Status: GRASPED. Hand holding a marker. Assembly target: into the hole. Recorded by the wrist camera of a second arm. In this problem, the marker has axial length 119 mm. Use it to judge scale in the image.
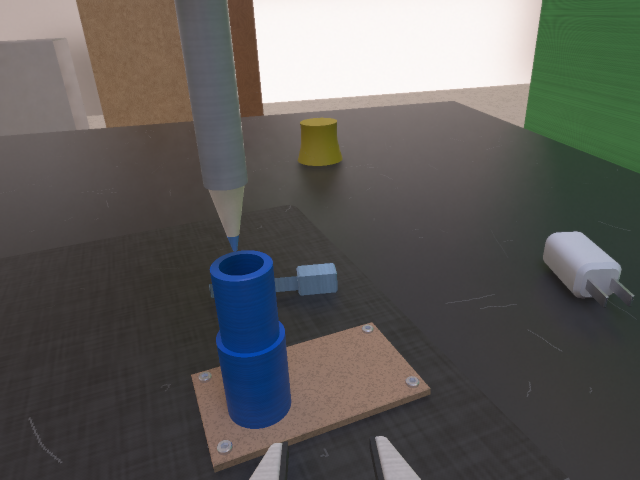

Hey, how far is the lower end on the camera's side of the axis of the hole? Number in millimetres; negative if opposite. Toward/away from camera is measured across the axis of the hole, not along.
+6
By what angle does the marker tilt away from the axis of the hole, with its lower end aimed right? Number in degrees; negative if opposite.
0
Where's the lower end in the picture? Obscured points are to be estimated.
(235, 250)
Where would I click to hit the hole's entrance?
(241, 264)
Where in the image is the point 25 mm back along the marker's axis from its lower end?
(225, 178)
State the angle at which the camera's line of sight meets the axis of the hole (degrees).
62
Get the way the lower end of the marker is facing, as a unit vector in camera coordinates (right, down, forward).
[0.04, 0.90, 0.44]
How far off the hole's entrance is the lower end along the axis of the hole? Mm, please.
9 mm
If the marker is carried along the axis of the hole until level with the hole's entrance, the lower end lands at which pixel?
(238, 272)
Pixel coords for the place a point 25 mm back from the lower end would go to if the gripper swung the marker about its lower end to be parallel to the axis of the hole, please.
(225, 178)
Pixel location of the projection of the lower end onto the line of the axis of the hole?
(238, 242)
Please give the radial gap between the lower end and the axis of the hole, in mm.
6
